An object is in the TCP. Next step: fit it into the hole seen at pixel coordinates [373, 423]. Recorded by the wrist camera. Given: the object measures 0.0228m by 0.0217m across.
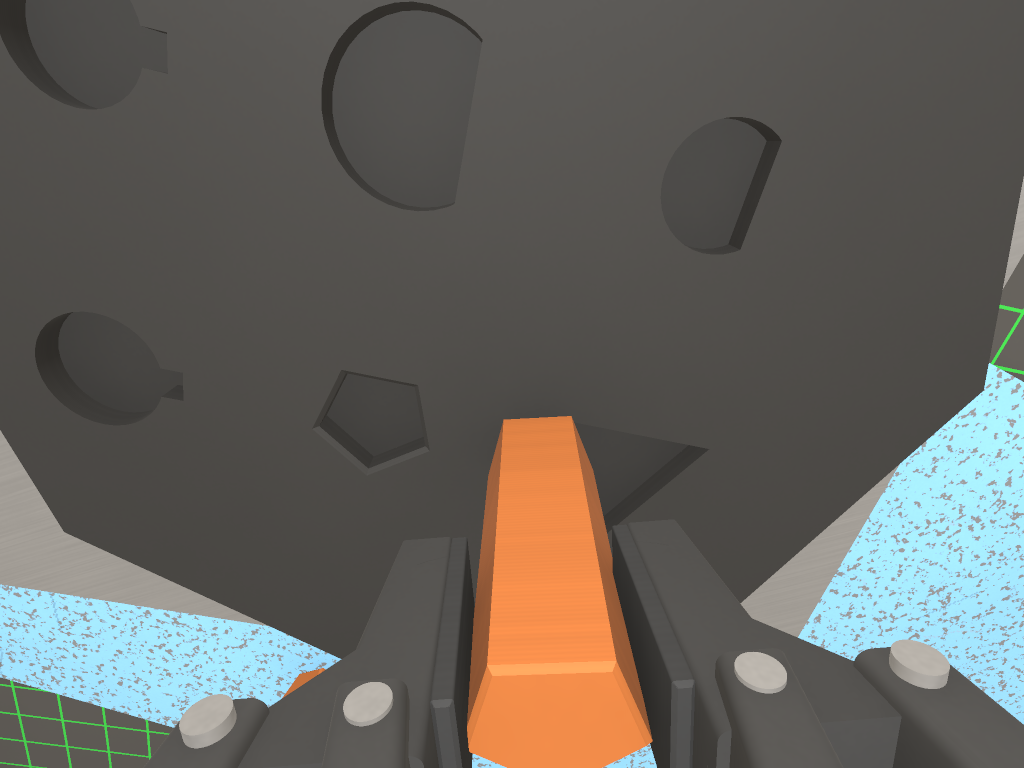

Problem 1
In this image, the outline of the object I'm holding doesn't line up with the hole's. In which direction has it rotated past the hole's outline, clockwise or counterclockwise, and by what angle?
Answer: Counterclockwise, 16.4°.
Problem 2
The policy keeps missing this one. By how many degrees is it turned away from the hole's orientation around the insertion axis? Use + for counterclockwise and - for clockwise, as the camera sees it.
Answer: 16.4°
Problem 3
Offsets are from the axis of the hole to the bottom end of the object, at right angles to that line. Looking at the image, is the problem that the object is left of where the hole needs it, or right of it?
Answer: It's right of it.
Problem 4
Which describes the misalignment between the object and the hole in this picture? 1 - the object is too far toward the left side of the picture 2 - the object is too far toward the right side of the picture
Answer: 2
